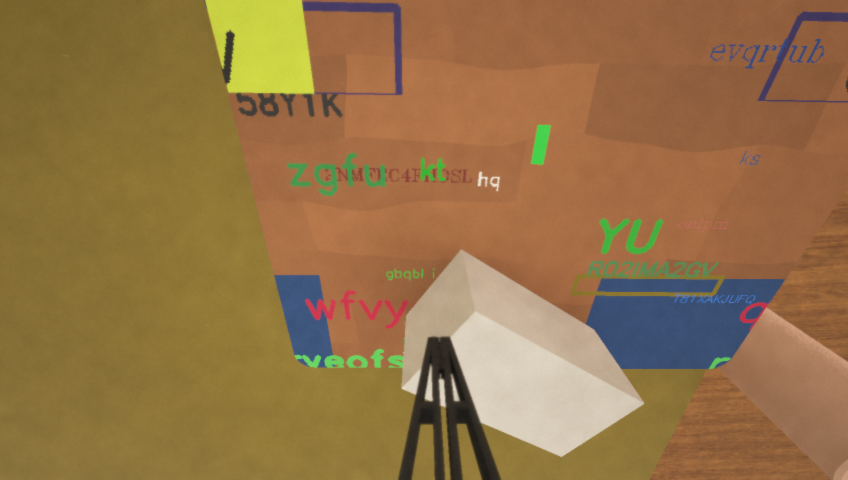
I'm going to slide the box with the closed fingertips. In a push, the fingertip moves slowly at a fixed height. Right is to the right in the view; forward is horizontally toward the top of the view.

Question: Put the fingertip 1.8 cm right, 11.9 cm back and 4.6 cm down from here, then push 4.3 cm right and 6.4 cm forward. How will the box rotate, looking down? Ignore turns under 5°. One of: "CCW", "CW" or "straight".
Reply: CCW
